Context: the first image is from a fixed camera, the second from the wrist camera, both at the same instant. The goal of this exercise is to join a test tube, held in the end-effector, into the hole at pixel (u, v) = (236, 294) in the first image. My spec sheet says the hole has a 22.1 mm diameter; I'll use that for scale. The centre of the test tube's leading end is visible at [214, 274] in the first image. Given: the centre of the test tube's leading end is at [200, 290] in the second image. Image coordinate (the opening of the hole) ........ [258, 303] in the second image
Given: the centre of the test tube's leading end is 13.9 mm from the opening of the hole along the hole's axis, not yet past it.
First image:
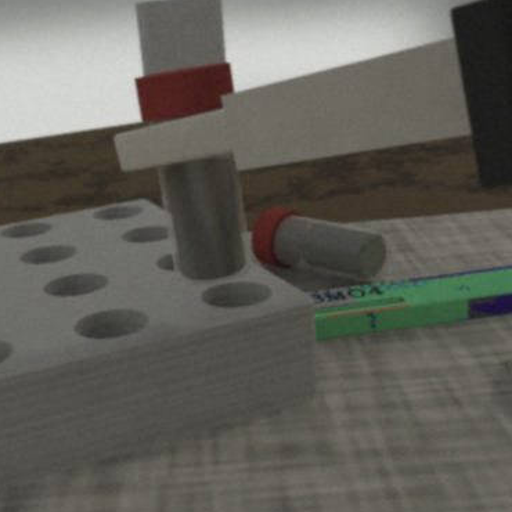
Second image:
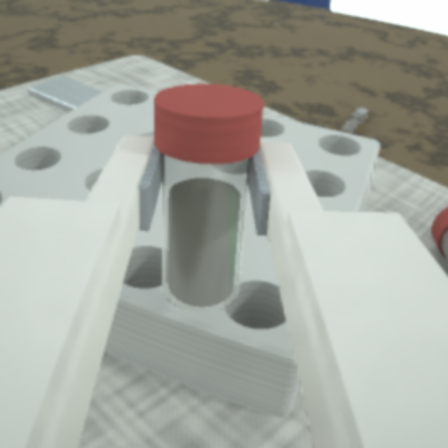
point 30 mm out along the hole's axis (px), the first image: [228, 199]
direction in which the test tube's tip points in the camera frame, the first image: [0.16, 0.95, 0.26]
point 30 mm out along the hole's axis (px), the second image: [268, 228]
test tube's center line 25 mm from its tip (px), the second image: [203, 214]
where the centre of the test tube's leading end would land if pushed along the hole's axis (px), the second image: [199, 323]
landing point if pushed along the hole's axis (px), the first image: [218, 319]
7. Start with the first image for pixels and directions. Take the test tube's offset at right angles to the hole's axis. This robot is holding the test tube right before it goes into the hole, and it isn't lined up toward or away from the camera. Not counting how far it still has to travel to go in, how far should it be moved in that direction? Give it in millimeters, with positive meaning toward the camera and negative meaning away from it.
-19.5 mm
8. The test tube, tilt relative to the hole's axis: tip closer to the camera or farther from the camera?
closer
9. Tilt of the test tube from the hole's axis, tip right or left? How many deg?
4 degrees right
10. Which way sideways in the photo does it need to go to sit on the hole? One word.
right
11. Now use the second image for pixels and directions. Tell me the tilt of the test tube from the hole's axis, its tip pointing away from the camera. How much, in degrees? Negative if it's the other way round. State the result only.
-5
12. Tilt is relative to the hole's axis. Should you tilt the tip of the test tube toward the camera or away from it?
away
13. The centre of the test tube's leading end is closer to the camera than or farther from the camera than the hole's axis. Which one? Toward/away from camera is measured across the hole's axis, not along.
closer
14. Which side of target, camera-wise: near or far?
Near.
